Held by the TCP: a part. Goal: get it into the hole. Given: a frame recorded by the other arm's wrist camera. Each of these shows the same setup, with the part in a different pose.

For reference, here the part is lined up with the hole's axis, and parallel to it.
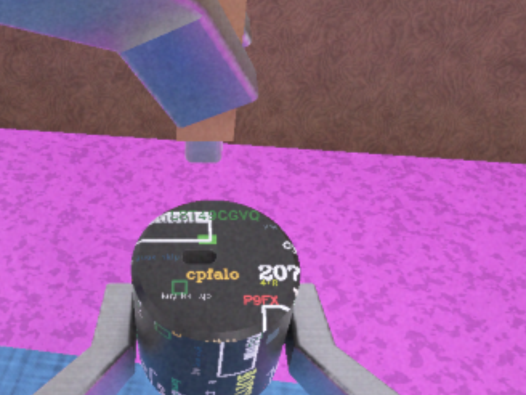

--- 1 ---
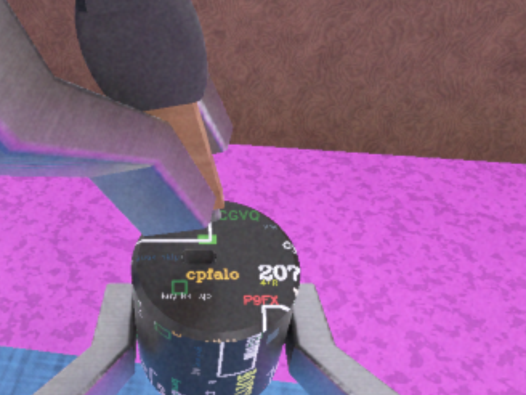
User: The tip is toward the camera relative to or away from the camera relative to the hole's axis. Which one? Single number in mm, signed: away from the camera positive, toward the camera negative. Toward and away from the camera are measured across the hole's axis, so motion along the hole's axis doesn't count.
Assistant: 4
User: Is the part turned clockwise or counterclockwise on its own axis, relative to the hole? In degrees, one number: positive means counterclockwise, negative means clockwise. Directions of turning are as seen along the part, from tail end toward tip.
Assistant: 1
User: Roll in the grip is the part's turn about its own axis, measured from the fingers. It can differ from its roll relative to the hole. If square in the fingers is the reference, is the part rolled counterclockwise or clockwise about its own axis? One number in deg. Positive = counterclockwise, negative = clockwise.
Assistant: 13
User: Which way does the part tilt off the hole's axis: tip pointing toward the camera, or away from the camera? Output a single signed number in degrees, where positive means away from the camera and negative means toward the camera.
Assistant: 9
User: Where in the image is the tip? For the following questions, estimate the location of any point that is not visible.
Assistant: (205, 217)
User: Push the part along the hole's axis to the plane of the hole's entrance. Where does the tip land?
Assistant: (204, 241)
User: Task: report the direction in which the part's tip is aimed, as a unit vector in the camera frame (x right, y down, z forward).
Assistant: [0.21, 0.51, 0.83]
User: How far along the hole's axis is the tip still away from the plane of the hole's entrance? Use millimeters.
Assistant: 8 mm
